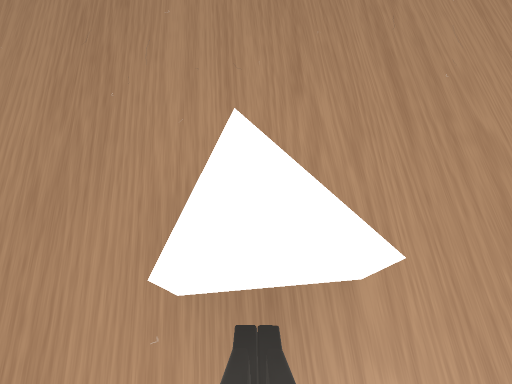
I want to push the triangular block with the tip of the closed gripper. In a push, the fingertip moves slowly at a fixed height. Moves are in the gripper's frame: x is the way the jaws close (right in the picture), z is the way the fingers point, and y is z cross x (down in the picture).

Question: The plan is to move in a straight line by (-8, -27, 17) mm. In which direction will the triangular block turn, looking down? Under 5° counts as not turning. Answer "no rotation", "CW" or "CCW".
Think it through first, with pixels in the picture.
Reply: The push goes from (256, 349) to (238, 258).
In the picture, it goes mostly up.
The center of mass is at (260, 226). Projected to the push's height, it's at (259, 233).
The push's line passes left of the center of mass.
Pushing up, left of the center of mass, turns it clockwise.
Answer: CW
